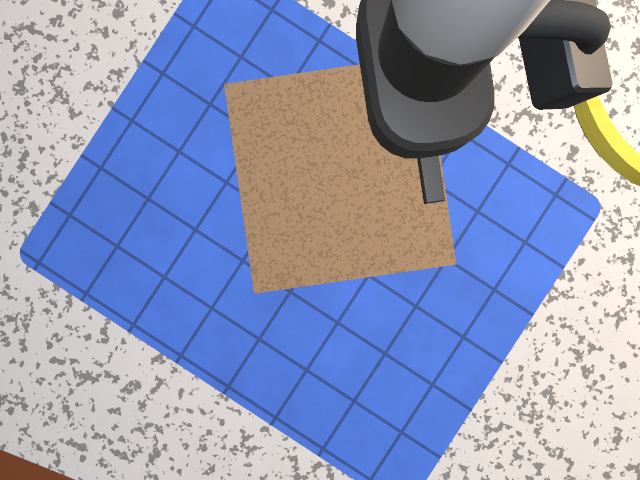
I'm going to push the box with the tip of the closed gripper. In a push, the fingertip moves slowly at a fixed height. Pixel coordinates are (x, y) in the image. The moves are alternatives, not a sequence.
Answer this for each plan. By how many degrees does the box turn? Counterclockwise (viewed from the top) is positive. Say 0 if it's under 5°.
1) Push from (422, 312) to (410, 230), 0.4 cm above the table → 14
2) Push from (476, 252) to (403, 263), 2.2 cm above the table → -15
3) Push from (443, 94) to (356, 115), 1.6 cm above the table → 16
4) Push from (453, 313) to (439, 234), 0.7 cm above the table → 14
